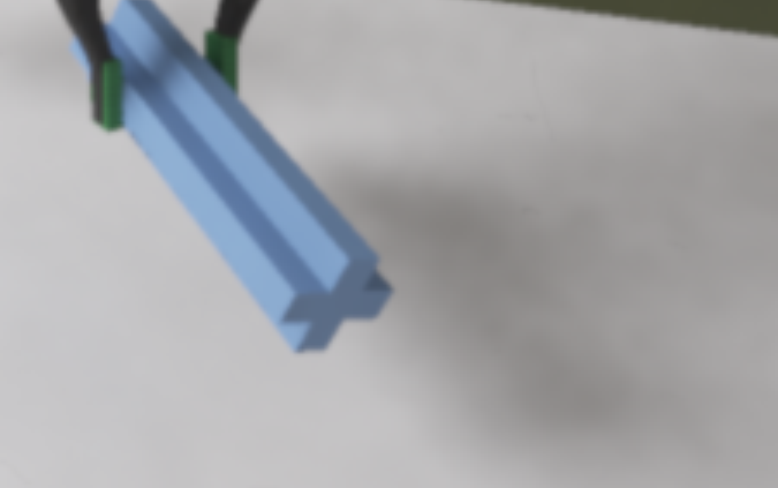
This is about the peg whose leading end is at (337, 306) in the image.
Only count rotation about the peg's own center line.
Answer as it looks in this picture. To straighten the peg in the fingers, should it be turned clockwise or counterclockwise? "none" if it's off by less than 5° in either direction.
counterclockwise
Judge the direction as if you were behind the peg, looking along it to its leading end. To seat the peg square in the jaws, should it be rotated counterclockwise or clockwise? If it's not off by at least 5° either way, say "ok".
clockwise
